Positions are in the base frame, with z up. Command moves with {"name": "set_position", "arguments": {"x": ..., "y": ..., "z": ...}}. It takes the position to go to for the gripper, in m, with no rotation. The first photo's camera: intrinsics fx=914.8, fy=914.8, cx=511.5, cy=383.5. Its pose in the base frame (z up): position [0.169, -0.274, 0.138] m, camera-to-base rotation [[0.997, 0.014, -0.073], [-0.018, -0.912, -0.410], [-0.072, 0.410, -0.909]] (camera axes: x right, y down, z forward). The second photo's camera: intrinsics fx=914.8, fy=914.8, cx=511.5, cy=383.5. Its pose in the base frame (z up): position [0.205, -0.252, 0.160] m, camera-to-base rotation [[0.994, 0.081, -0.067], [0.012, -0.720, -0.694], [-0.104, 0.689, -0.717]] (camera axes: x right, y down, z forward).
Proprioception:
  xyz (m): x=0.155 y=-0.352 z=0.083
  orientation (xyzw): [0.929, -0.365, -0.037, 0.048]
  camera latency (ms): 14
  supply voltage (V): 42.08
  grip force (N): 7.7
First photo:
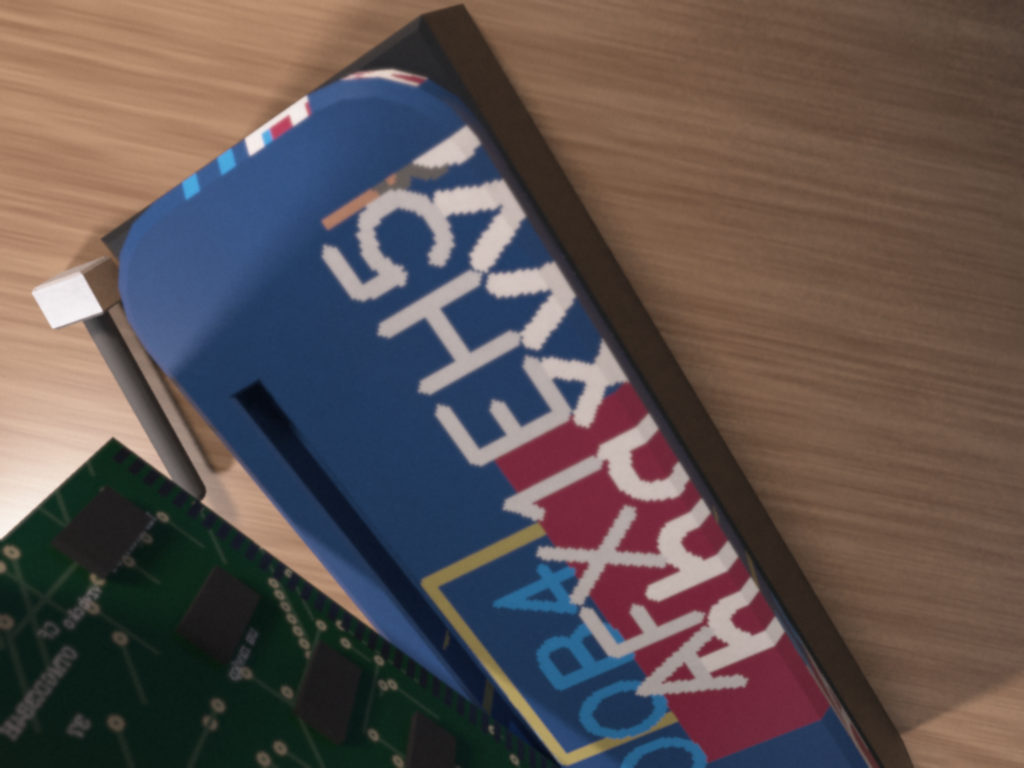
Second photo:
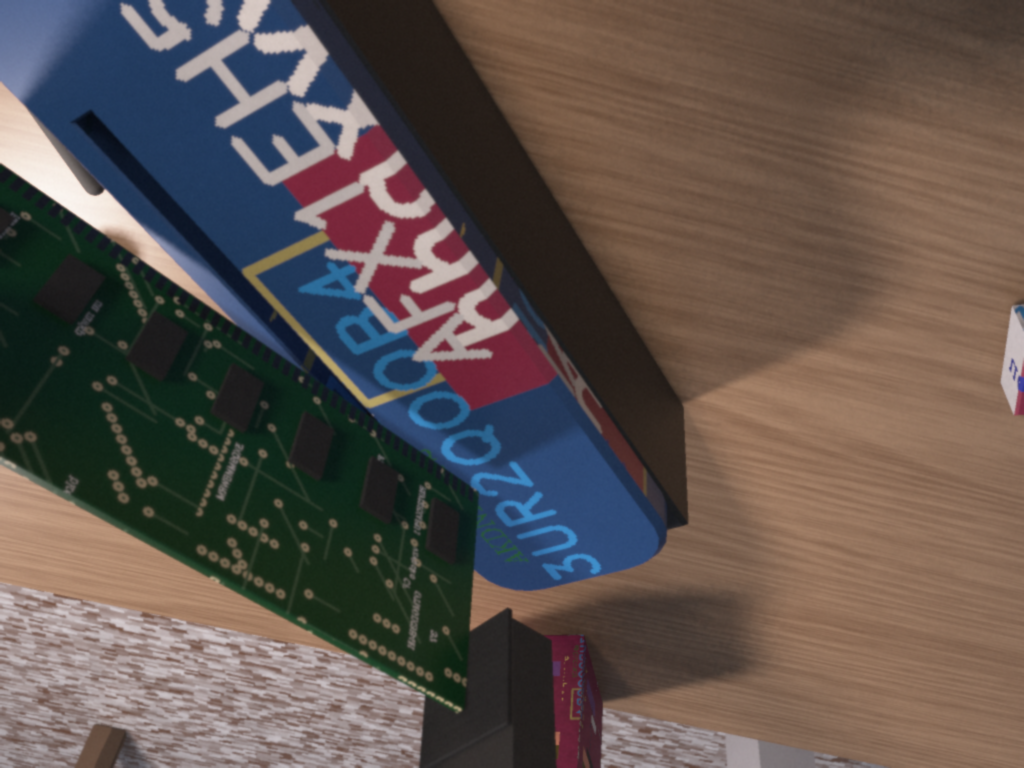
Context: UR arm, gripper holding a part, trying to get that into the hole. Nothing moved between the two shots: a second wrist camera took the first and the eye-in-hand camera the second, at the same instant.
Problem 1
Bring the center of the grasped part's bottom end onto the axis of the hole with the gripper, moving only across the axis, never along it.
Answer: {"name": "set_position", "arguments": {"x": 0.160, "y": -0.357, "z": 0.083}}
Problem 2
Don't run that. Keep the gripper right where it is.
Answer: {"name": "set_position", "arguments": {"x": 0.155, "y": -0.352, "z": 0.083}}
